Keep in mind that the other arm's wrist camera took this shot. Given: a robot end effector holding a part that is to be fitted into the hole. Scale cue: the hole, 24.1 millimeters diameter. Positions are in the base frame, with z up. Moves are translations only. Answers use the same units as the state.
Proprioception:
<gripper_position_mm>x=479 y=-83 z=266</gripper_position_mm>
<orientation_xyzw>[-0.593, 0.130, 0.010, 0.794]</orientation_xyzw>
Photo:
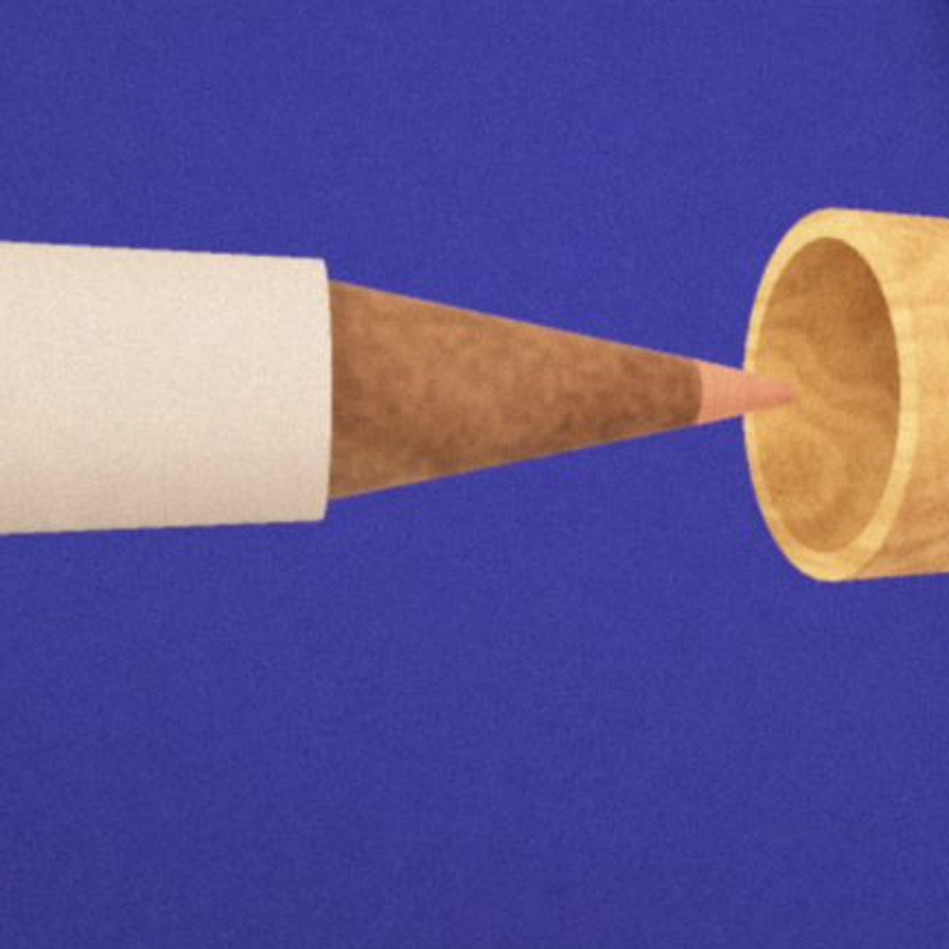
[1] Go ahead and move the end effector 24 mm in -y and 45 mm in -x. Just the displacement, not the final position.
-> x=-45 y=-24 z=0
